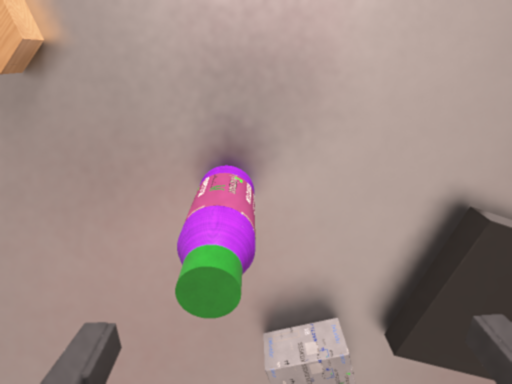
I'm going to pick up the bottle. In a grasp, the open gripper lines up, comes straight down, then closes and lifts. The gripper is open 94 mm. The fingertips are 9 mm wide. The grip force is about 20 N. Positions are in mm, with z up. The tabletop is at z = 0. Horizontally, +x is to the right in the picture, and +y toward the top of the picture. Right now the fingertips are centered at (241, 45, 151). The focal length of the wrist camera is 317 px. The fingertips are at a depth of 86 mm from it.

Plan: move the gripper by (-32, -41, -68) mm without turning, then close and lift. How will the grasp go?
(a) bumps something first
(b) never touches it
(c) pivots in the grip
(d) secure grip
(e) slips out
e
